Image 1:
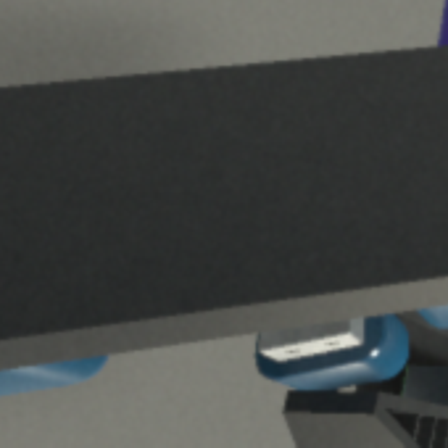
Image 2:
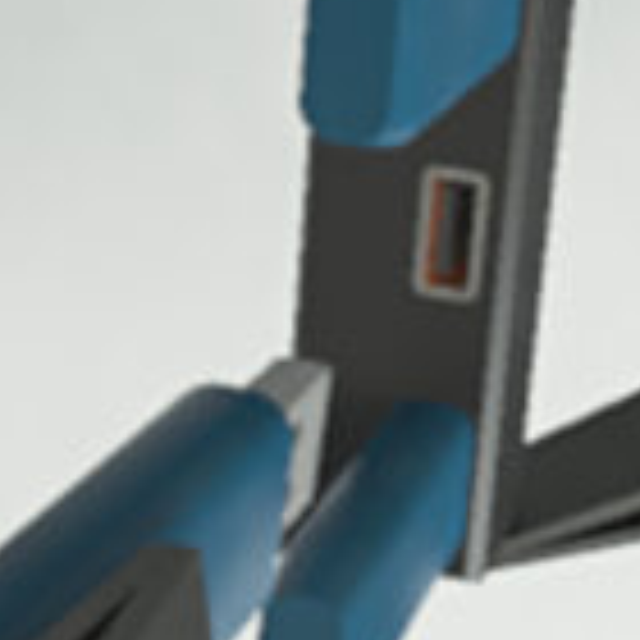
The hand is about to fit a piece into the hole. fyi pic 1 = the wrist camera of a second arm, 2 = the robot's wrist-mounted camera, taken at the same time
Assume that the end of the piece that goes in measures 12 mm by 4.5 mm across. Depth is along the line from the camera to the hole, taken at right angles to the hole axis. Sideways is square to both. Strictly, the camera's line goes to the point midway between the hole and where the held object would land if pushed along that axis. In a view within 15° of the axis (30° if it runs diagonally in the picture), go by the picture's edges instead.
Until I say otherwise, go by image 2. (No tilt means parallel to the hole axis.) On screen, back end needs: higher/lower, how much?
Lower, 2°
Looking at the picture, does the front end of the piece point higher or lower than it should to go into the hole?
lower
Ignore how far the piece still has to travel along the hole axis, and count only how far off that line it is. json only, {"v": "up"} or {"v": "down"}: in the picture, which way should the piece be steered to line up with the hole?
{"v": "up"}
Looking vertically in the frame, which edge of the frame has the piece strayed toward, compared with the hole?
The bottom edge
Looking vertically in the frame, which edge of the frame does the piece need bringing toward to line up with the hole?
The top edge
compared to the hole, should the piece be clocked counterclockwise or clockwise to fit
counterclockwise
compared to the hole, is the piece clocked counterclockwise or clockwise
clockwise
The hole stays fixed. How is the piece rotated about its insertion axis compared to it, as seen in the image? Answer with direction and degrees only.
clockwise 3 degrees
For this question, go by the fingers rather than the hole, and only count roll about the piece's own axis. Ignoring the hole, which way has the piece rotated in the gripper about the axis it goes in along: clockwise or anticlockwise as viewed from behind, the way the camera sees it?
clockwise
